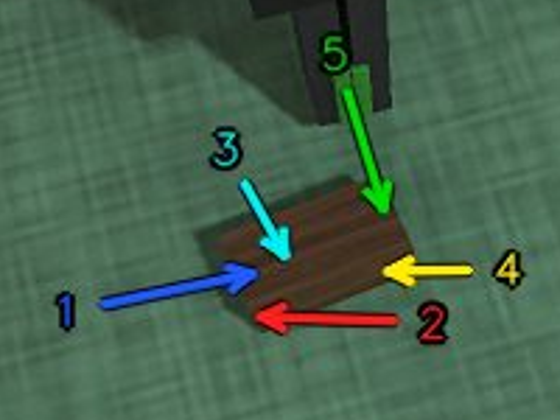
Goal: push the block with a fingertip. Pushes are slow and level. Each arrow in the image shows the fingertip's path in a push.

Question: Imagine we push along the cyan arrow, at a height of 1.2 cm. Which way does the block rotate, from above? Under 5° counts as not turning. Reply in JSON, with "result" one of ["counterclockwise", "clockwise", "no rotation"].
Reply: {"result": "counterclockwise"}
